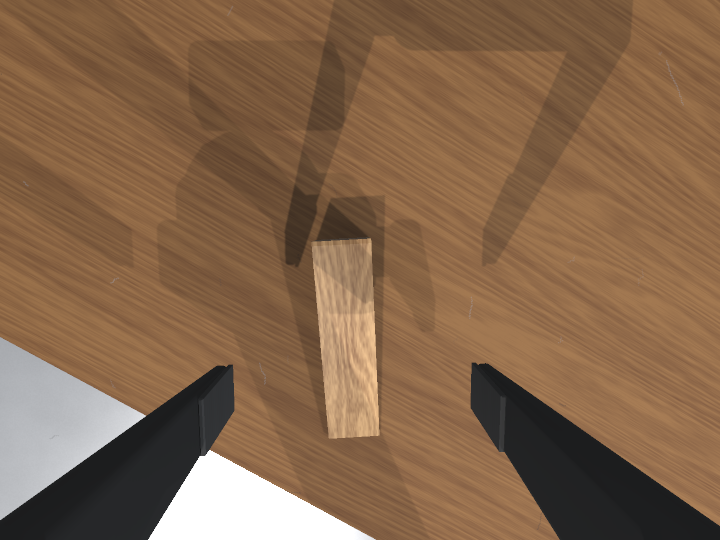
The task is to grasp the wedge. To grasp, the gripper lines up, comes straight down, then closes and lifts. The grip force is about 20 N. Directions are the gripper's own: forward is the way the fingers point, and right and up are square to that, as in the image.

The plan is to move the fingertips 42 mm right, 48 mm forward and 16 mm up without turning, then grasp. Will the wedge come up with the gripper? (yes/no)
no

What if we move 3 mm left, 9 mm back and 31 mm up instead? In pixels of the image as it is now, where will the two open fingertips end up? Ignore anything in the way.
(213, 309) and (470, 308)

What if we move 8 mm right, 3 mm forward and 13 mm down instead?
(259, 415) and (489, 413)

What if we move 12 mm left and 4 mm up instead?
(200, 376) and (438, 374)

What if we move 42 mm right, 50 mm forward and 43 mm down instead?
(348, 430) and (522, 428)

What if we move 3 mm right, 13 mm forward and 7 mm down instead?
(251, 390) and (468, 388)
